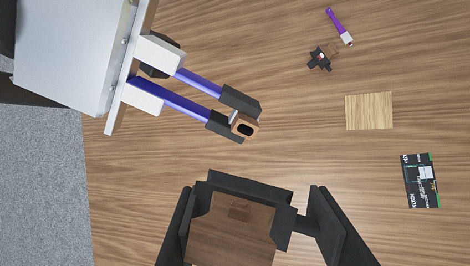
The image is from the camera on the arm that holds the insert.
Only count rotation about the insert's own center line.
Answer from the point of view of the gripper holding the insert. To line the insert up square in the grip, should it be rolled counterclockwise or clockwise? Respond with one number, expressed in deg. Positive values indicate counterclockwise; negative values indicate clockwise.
12

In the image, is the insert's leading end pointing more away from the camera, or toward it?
away
